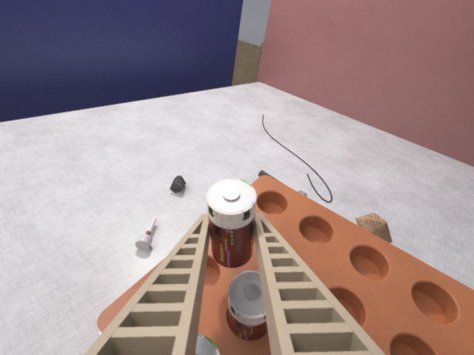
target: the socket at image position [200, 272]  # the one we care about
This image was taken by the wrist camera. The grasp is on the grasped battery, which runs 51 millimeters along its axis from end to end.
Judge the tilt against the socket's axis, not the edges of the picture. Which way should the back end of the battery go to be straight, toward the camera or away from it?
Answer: Toward the camera, by 2°.
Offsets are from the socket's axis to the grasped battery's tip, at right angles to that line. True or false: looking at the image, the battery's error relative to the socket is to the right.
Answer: True
